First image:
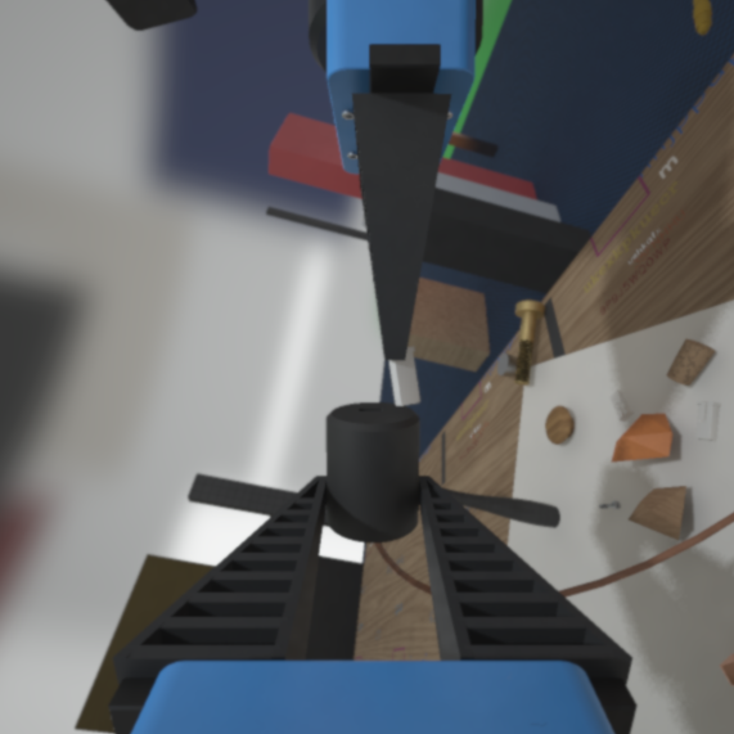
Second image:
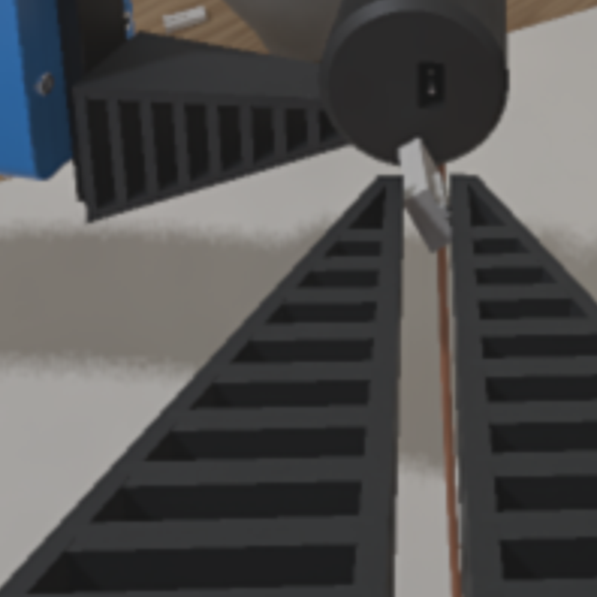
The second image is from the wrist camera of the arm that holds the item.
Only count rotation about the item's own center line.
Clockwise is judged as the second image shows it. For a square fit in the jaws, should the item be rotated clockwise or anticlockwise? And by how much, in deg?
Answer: 28 degrees clockwise
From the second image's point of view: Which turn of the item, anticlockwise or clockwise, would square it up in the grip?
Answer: clockwise
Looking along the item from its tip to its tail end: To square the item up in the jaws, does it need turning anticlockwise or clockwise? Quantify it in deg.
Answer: 28 degrees anticlockwise
